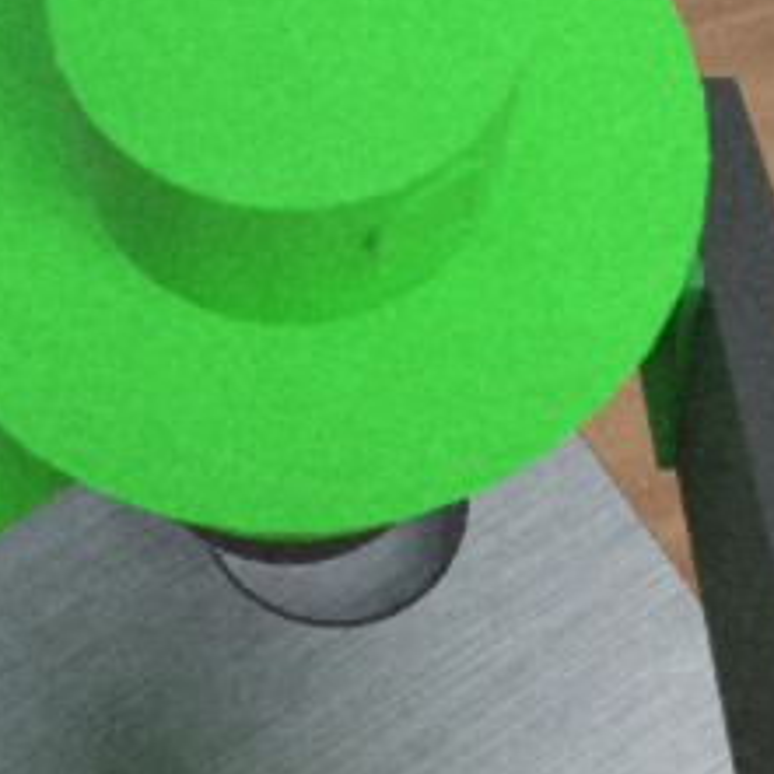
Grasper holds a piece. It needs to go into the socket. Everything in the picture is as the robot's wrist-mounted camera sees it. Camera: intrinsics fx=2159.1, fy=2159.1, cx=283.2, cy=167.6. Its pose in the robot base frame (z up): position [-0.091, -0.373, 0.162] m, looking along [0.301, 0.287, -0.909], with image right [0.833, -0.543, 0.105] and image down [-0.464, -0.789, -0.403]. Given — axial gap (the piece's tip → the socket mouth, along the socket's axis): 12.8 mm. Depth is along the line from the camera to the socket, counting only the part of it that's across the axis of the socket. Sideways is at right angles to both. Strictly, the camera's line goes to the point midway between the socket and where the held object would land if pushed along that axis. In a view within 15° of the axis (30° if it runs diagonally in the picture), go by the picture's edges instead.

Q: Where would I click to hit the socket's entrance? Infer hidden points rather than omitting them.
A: (332, 489)
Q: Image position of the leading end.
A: (288, 450)
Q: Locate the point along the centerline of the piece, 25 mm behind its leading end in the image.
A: (288, 314)
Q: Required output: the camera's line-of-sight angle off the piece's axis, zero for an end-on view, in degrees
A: 17 deg
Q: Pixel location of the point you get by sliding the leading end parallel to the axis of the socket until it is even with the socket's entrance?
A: (268, 502)
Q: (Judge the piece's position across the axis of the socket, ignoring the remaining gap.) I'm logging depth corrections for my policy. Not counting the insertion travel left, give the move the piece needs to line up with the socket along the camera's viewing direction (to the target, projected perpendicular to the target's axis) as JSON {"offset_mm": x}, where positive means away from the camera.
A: {"offset_mm": 2.7}
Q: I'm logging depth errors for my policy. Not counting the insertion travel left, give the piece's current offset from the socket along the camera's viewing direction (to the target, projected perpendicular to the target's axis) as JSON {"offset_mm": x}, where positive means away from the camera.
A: {"offset_mm": -2.7}
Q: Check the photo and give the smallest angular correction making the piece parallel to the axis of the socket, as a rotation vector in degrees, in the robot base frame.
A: [4, 5, 0]
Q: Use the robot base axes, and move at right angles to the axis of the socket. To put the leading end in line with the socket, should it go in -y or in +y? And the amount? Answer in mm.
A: -y, 1.6 mm
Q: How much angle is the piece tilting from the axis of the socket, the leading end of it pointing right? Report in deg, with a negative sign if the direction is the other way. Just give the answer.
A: 6
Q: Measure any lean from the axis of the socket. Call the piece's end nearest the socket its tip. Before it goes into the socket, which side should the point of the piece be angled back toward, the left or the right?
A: It should be angled back toward the left.
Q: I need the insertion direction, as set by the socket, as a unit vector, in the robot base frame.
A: [0.00, 0.00, -1.00]
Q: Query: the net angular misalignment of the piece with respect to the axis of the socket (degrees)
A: 6 deg
